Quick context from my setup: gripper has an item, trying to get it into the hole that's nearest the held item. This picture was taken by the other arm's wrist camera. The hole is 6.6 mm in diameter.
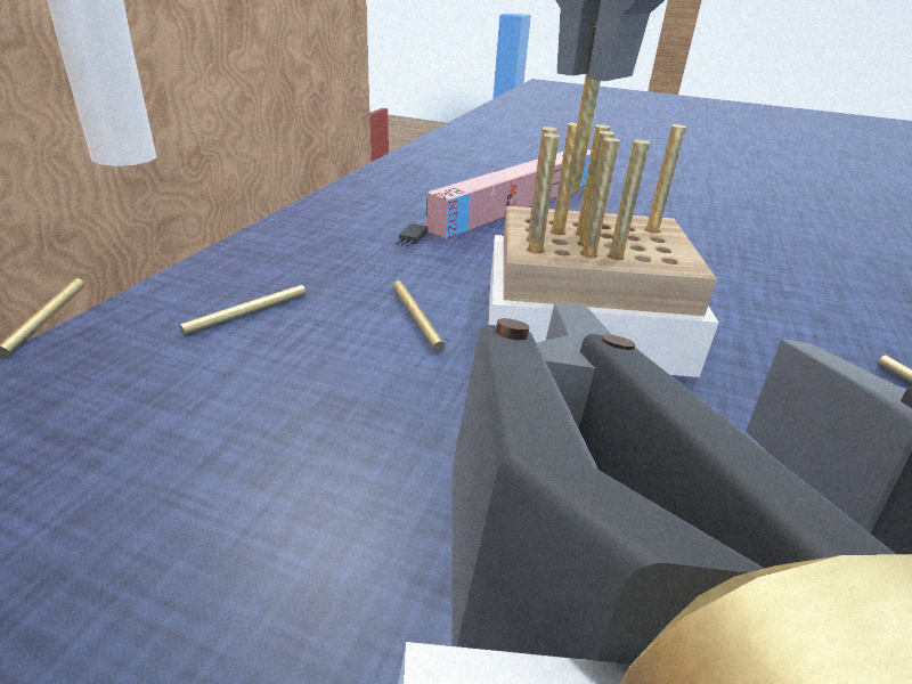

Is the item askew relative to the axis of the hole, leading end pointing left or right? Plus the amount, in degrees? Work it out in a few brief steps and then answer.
Leading end at [572, 190]
30 mm back along its center line: [586, 114]
If it were straight, that would be at [585, 113]
The difference has a component of 1.3 px right
At about 2.67 px/mm, that's 1.3 / 2.67 = 0.5 mm
Its upper end leans asin(0.5 / 30) = 1° that way, so its leading end points left
So: left, 1 deg
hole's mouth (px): [560, 241]
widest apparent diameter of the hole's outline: 16 px
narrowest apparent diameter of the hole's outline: 6 px
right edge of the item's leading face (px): [579, 191]
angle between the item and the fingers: 4 deg
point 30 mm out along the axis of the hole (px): [571, 171]
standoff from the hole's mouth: 21.7 mm
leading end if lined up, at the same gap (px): [568, 191]
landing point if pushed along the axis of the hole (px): [564, 239]
